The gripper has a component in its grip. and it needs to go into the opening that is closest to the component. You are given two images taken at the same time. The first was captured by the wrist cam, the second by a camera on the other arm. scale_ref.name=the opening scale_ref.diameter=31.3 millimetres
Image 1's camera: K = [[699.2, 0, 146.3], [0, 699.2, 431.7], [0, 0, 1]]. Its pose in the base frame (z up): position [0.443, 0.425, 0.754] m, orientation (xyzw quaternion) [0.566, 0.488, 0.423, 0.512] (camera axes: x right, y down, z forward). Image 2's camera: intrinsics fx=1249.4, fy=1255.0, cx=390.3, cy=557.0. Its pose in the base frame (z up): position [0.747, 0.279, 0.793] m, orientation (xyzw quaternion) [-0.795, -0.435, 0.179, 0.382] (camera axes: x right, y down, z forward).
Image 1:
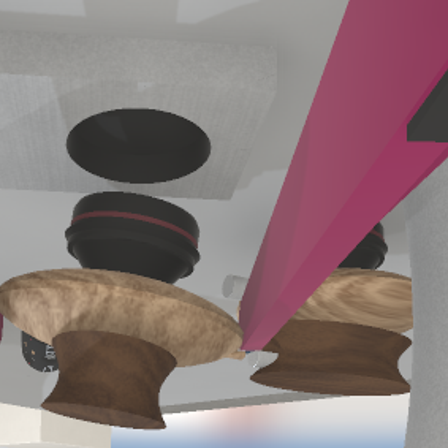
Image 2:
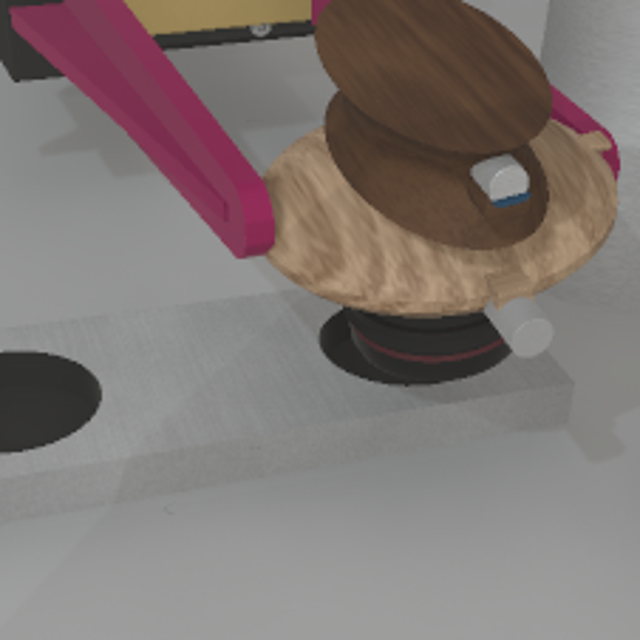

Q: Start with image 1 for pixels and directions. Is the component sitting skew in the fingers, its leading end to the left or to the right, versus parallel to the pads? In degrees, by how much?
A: Right, 8°
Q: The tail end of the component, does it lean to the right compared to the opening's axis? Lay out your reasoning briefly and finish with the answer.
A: Leading end at x=137, y=217
30 mm back along its center line: x=116, y=343
If it were straight, that would be at x=134, y=342
The difference has a component of 18.5 px to the left
At about 4.35 px/mm, that's 18.5 / 4.35 = 4.3 mm
Its tail end leans asin(4.3 / 30) = 8° that way, so its leading end points to the right
Final answer: No
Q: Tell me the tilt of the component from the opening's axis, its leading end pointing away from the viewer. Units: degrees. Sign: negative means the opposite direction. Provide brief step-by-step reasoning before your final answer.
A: If it were straight, the component would be seen about 66° from end-on
It's seen about 70° from end-on
Its tail end leans 70 - 66 = 4° away from the viewer, so its leading end points toward the viewer
Final answer: -4
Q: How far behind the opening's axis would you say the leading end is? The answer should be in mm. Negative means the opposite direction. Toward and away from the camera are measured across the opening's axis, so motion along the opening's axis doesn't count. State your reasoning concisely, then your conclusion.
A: Image 1: leading end at x=137, y=217, opening at x=138, y=149
Image 2: leading end at x=437, y=329, opening at x=403, y=340
Let g be the gap along the axis, d the offset away from image 1's camera, and s the offset to the right in image 1
s ≈ 0.1 mm
In image 1 it looks 14.7 mm out along the axis: 0.88 g + 0.48 d = 14.7
In image 2 it looks 2.2 mm out along the axis: 0.86 g - 0.45 d + 0.22 s = 2.2
Solving: g = 9.5 mm, d = 13.3 mm
Final answer: +13.3
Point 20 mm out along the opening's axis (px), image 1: x=136, y=238
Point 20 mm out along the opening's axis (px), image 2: x=409, y=239
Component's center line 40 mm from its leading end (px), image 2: x=429, y=109
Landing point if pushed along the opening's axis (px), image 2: x=434, y=376
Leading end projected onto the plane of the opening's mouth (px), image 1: x=138, y=179
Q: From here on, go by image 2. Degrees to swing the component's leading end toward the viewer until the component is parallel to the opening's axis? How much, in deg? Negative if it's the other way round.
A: +7
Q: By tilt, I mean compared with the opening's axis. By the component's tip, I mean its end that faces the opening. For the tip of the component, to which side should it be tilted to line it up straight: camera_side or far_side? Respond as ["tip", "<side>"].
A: ["tip", "camera_side"]
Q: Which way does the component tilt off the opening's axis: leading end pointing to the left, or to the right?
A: Right
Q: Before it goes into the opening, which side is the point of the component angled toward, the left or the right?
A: It's angled toward the right.
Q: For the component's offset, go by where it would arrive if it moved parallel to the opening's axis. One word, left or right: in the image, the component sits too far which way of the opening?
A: right
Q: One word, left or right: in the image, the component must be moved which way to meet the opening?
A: left
